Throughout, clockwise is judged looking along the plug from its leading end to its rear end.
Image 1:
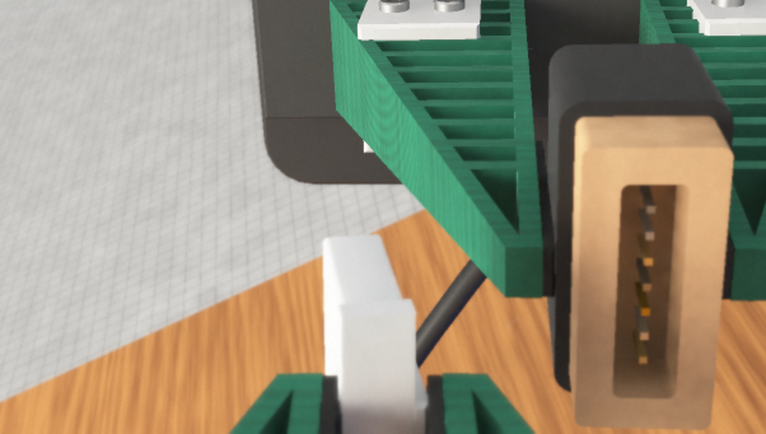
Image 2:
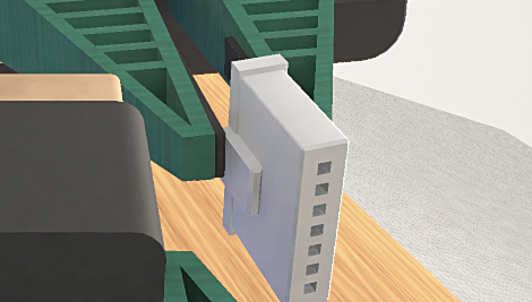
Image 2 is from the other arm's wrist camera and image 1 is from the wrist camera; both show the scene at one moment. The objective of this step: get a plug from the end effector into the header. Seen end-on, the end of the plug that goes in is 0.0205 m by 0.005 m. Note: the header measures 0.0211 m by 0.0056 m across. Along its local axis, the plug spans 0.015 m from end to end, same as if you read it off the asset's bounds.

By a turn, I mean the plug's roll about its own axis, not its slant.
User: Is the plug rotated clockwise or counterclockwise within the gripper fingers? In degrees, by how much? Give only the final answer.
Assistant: 0 degrees
